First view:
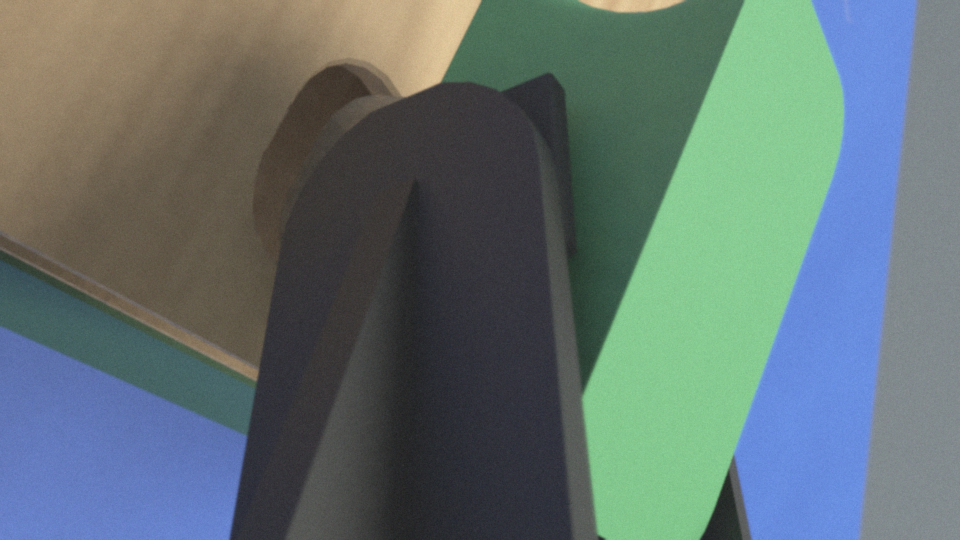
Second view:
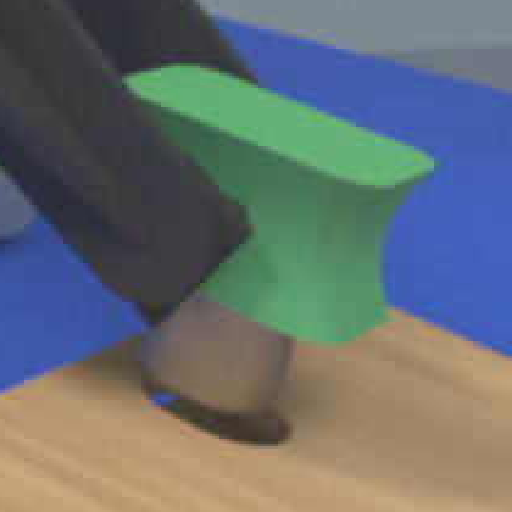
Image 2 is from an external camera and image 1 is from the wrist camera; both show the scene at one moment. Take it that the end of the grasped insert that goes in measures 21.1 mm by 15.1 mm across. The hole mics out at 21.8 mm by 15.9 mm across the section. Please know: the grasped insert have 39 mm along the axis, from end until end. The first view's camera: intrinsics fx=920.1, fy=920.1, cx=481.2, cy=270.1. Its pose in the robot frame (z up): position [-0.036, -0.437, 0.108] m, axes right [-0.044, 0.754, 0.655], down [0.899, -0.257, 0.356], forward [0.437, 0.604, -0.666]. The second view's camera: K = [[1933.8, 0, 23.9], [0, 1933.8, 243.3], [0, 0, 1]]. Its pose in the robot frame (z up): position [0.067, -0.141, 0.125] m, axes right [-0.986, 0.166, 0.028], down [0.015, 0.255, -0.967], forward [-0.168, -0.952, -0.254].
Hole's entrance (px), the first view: [337, 171]
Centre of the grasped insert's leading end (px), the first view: [352, 200]
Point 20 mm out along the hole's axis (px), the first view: [493, 194]
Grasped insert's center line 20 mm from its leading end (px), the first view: [515, 229]
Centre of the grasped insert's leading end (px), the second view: [206, 380]
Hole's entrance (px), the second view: [217, 407]
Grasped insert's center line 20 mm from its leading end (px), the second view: [241, 251]
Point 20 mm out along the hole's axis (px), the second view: [253, 279]
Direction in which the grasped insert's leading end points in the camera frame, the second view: [-0.21, 0.91, 0.37]
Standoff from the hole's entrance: 3 mm
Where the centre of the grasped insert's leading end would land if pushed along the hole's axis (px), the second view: [200, 401]
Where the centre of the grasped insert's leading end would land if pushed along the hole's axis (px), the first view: [330, 196]
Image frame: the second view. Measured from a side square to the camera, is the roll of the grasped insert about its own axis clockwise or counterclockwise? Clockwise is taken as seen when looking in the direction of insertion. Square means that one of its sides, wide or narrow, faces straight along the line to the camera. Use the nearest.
Clockwise
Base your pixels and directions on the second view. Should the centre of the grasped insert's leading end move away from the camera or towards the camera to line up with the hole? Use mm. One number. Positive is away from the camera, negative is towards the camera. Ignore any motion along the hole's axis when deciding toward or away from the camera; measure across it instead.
0
